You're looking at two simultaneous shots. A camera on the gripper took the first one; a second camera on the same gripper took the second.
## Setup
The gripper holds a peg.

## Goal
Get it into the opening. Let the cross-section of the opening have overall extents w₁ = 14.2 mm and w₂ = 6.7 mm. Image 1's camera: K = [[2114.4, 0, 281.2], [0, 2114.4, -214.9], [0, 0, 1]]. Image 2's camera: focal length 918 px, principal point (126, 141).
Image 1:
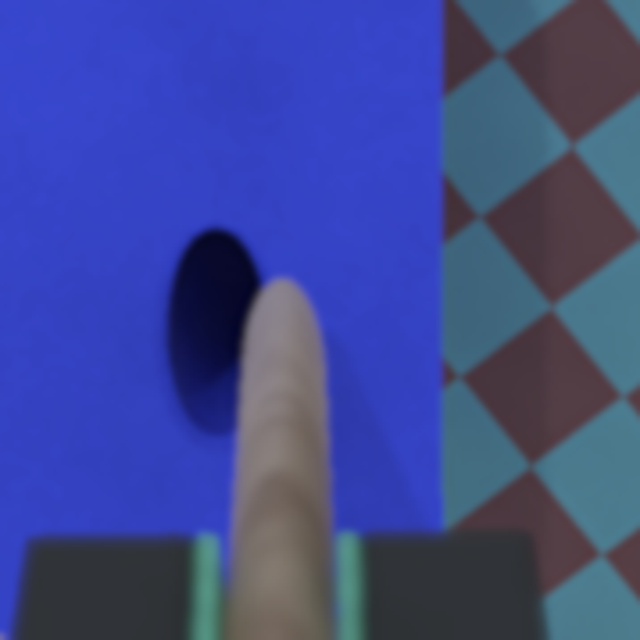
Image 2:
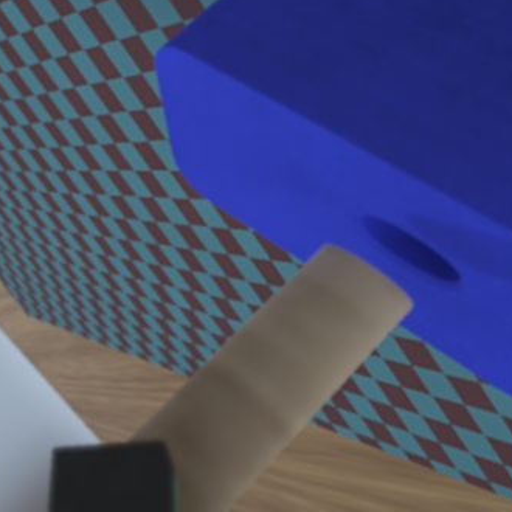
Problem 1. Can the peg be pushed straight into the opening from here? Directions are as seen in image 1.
No. Tilt the peg's tail end 2.1° farther from the camera, pivoting on its tip. Shift the peg 4.6 mm left and 0.7 mm farther from the camera. Then slide it straight in.
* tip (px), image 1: (284, 378)
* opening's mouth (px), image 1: (216, 335)
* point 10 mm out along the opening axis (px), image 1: (207, 391)
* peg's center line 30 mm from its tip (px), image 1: (282, 585)
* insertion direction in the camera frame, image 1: [0.02, -0.08, 1.00]
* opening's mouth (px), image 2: (405, 251)
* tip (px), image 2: (366, 275)
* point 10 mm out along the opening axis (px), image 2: (357, 307)
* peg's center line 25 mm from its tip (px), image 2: (220, 428)
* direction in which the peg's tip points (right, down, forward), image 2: [0.72, -0.59, 0.37]
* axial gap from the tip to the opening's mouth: 8.1 mm
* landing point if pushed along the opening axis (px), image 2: (407, 229)
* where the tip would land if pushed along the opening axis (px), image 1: (286, 333)
